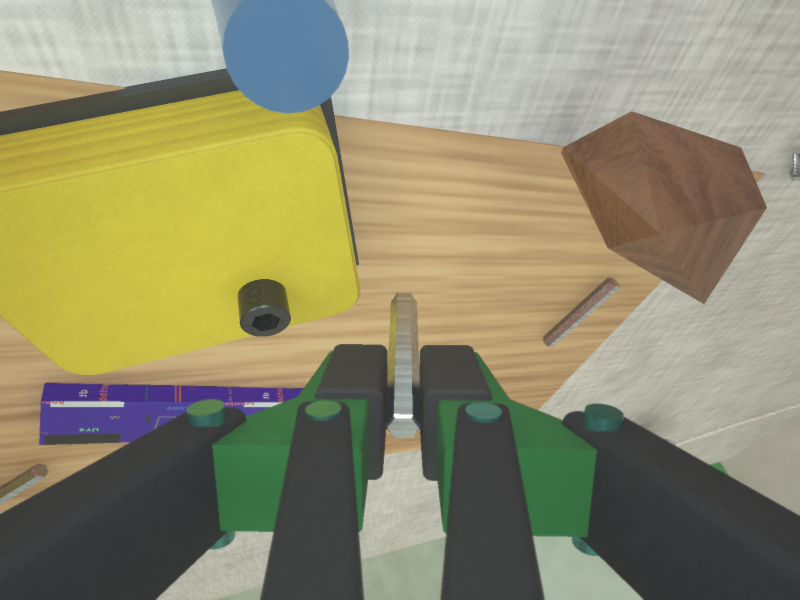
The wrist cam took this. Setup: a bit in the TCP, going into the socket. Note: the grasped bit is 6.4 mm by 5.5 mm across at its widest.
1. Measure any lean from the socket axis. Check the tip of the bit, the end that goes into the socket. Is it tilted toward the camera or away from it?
Away from it
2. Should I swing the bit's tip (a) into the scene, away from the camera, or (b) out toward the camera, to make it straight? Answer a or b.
b
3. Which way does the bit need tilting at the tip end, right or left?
Left
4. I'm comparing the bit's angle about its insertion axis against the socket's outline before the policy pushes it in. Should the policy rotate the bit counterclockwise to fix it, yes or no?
Yes.
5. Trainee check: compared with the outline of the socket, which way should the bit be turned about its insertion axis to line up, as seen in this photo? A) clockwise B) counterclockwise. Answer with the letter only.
B
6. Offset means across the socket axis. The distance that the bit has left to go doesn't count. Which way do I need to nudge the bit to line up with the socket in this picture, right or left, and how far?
Left, 33.5 mm
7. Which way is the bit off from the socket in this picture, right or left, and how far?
Right, 33.5 mm
